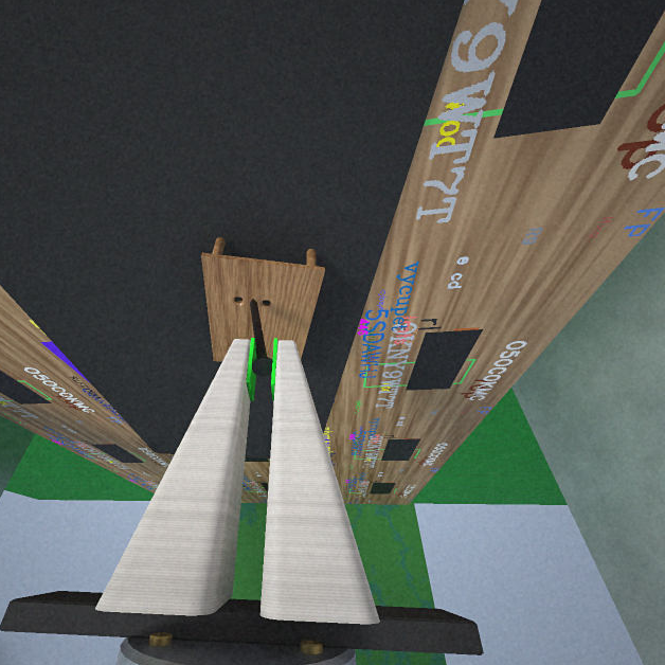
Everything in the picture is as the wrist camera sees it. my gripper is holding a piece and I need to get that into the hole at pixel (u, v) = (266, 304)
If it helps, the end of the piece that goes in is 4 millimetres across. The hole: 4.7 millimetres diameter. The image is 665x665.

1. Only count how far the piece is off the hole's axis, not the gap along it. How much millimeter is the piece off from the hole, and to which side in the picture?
8 mm to the left
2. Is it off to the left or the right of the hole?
left
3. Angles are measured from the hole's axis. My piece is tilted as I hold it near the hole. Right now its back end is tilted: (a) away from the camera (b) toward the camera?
b
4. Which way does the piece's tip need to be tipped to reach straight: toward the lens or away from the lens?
Toward the lens, by 19.7°.
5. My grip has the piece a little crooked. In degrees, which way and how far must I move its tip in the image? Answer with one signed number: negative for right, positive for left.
-7.8°
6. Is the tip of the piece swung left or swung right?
It's swung left.
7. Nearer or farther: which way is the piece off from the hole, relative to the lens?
Nearer
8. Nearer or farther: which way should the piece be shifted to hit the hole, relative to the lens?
Farther
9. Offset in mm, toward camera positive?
3 mm
